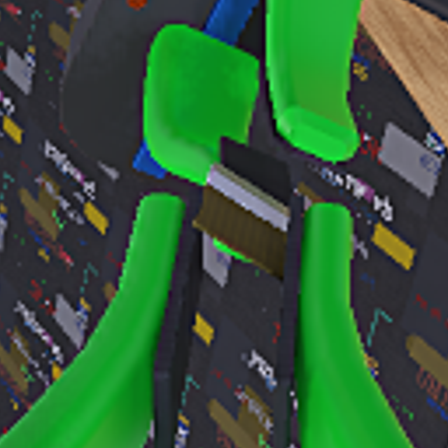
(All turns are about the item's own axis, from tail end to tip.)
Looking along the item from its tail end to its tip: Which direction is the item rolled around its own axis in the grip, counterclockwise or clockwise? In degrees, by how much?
31 degrees clockwise
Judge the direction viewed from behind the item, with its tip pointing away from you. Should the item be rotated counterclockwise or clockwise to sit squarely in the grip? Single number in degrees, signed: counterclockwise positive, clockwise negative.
31
